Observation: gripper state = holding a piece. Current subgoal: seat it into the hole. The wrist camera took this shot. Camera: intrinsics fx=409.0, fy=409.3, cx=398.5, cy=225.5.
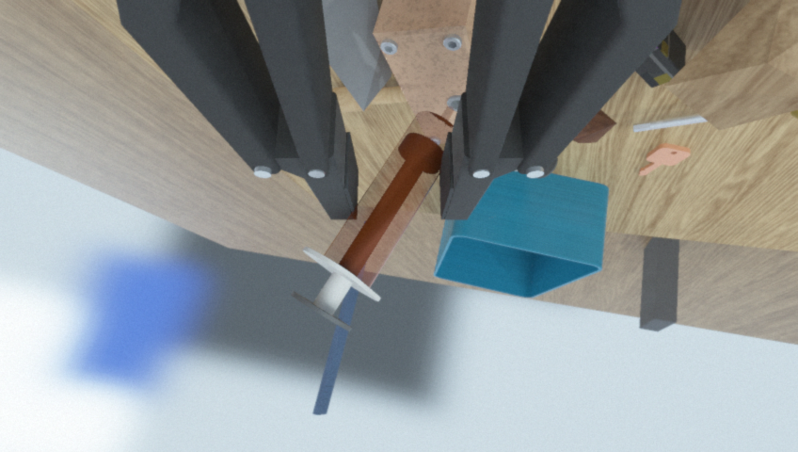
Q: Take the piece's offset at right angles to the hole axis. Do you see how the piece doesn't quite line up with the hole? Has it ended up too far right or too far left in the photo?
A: It's ended up too far left.

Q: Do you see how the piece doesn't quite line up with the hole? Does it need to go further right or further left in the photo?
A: It needs to go further right.

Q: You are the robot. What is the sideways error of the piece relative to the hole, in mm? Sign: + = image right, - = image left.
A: -3 mm

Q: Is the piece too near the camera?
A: Yes

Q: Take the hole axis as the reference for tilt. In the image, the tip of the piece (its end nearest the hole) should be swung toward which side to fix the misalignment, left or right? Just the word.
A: left
